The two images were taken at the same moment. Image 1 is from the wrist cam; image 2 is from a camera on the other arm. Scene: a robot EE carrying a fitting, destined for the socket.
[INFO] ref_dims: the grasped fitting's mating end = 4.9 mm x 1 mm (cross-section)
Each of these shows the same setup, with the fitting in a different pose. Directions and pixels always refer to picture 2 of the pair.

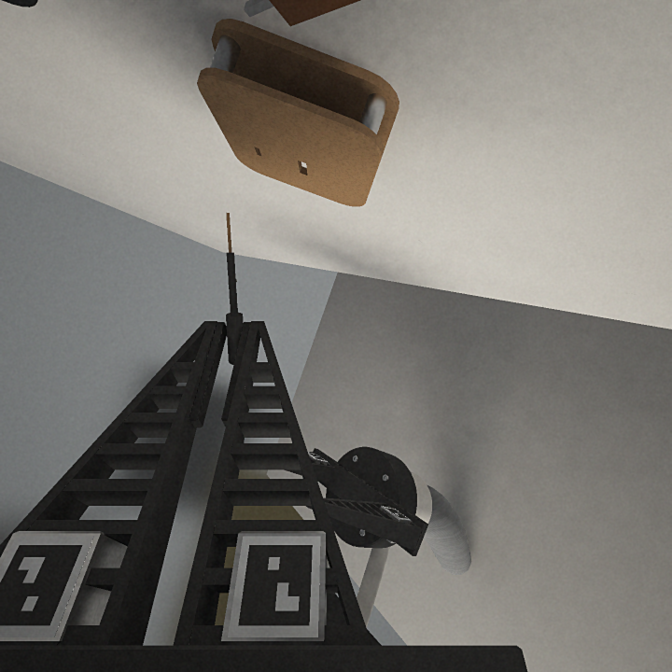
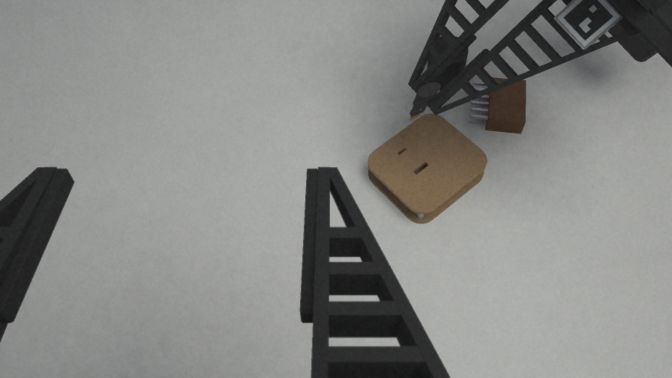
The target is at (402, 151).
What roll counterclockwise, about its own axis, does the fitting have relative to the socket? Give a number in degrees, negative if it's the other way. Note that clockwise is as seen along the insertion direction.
-16

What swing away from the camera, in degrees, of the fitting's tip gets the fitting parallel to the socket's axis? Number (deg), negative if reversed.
-21

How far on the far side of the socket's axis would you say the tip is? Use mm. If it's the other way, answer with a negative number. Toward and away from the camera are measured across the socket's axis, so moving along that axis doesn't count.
5.4

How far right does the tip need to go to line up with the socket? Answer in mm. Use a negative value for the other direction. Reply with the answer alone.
-4.9
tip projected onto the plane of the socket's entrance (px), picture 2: (411, 143)
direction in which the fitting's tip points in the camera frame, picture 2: [0.00, 0.14, 0.99]

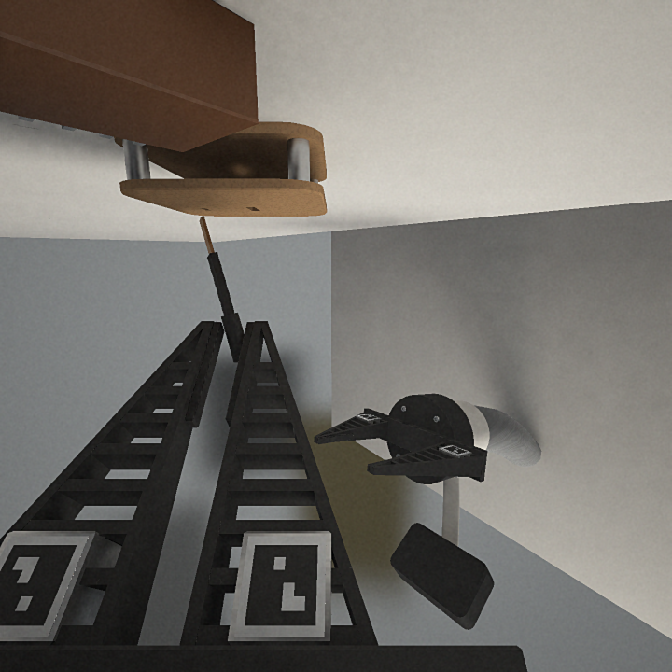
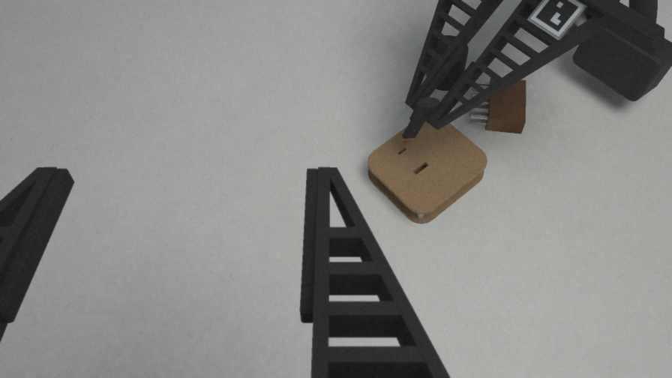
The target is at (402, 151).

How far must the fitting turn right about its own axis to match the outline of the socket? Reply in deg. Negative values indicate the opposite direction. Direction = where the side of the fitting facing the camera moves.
28

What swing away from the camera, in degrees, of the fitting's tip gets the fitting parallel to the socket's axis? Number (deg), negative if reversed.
-6

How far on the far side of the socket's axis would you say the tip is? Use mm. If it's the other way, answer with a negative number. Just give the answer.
1.6

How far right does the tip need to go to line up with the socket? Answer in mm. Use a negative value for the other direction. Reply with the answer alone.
-0.4
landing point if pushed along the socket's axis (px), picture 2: (402, 148)
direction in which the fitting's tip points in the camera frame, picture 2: [-0.15, 0.37, 0.92]

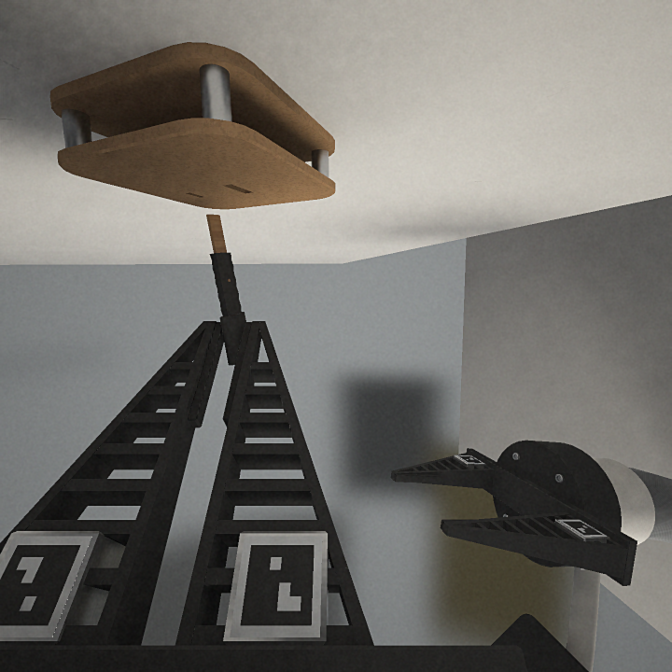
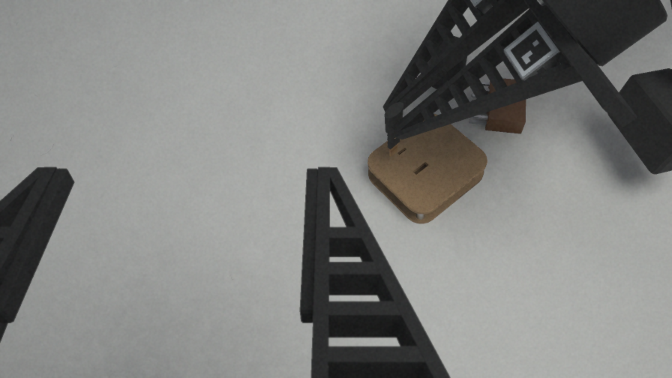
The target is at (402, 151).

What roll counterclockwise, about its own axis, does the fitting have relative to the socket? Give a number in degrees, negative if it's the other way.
1

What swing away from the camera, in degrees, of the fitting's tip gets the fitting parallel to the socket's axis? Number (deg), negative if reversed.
-7

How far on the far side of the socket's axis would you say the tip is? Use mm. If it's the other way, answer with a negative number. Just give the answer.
-4.8

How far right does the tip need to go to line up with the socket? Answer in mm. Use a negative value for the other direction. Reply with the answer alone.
4.6
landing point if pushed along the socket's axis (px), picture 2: (393, 158)
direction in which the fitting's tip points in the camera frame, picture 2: [0.10, 0.38, 0.92]

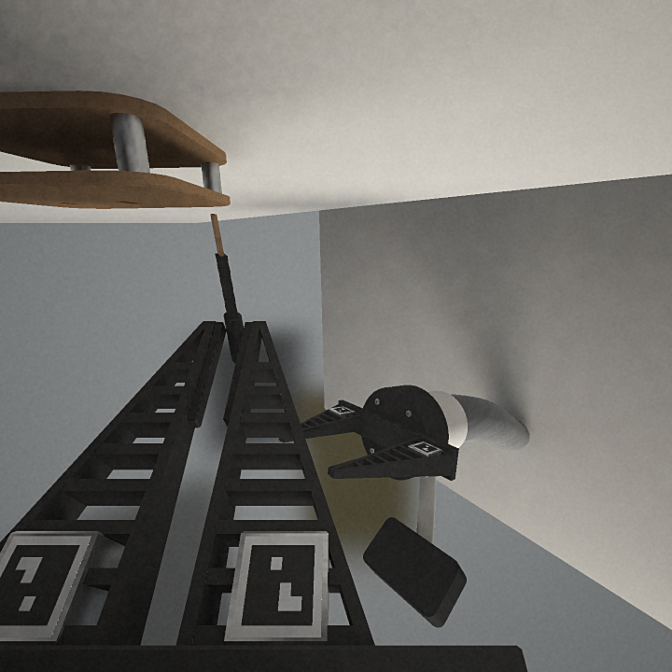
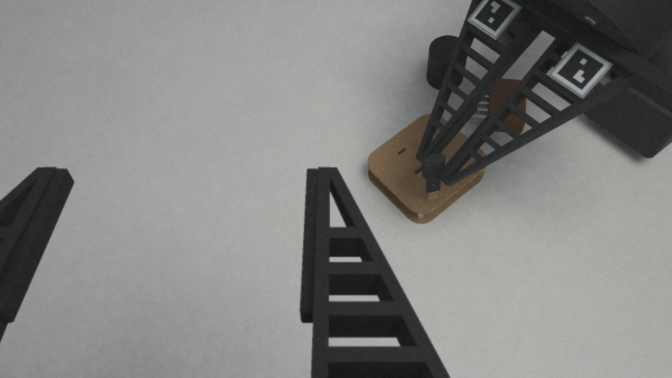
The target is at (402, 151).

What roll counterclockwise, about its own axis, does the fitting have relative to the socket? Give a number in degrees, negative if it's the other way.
-27

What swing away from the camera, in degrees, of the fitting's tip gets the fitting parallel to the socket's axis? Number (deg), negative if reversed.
-8

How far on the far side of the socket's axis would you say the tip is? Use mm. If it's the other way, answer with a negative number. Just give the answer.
-29.1

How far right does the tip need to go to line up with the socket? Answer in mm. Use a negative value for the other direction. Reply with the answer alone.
-18.8
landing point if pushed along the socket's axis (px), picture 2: (432, 200)
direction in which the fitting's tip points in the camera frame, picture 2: [0.16, 0.38, 0.91]

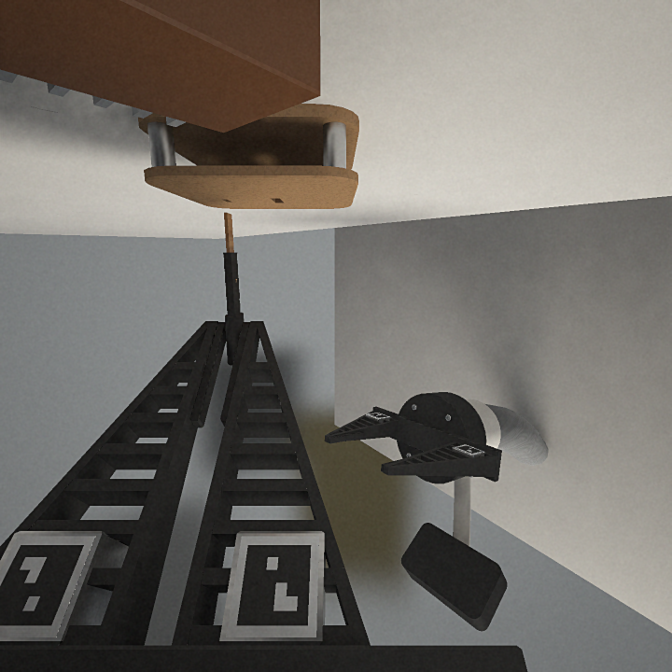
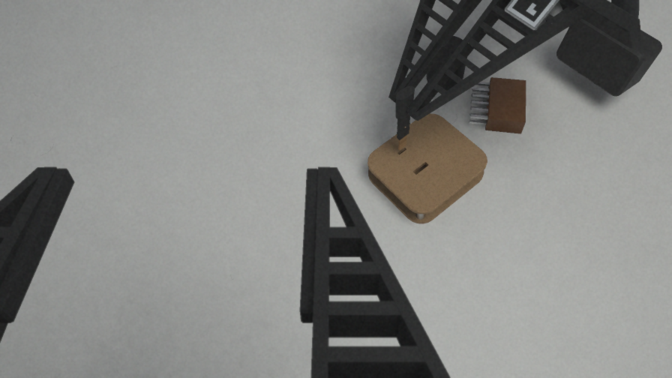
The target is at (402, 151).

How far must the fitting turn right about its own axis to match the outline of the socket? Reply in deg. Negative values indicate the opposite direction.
0

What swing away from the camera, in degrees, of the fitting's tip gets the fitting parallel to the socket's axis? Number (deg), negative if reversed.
0

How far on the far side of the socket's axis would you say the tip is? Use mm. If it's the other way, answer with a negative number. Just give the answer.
0.0

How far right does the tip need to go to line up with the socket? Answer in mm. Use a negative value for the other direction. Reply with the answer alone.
0.0
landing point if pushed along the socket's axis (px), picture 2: (402, 151)
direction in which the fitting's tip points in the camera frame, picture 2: [0.08, 0.50, 0.86]

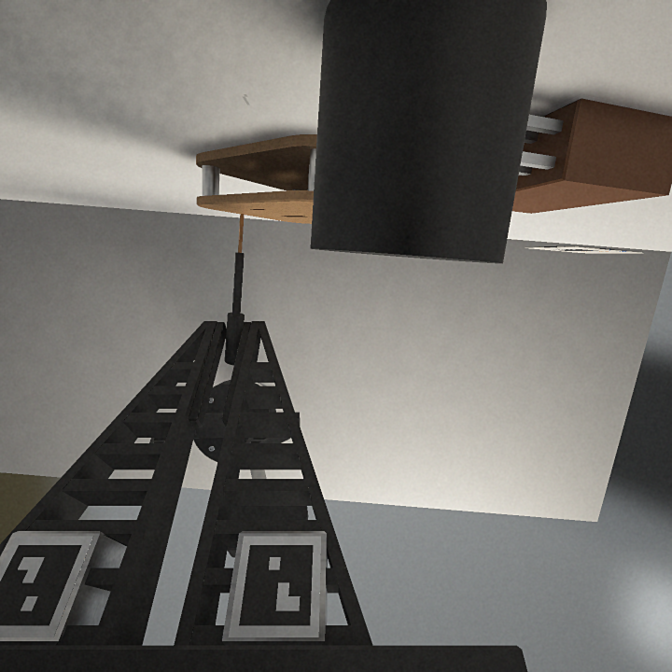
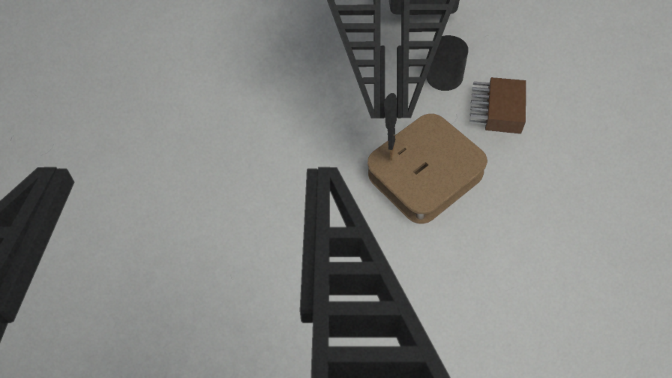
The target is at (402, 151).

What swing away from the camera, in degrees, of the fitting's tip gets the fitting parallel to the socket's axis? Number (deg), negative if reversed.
2

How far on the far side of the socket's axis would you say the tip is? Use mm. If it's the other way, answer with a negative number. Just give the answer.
-5.0

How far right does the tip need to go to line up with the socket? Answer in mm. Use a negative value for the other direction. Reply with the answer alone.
5.2
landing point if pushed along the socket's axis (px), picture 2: (392, 158)
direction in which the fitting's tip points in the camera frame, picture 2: [0.11, 0.53, 0.84]
